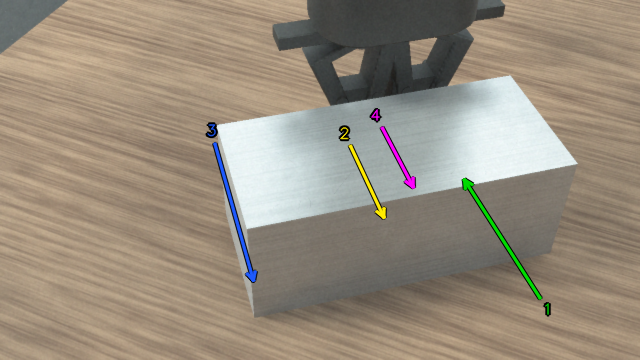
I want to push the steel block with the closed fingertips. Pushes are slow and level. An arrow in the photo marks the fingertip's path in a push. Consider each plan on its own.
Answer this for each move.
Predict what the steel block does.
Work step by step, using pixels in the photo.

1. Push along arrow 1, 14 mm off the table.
Center of mass: (388, 190)
Path: (540, 298) to (464, 180)
Looking along the push, its line passes 36 mm right of the center of mass.
Pushing on the right turns it counterclockwise.
Answer: It slides, and turns counterclockwise by about 30° (seen from above).

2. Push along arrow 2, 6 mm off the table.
Center of mass: (388, 190)
Path: (350, 145) to (383, 217)
The line of the push goes through the center of mass.
That leaves almost no lever to turn it.
Answer: It slides along with almost no turn.
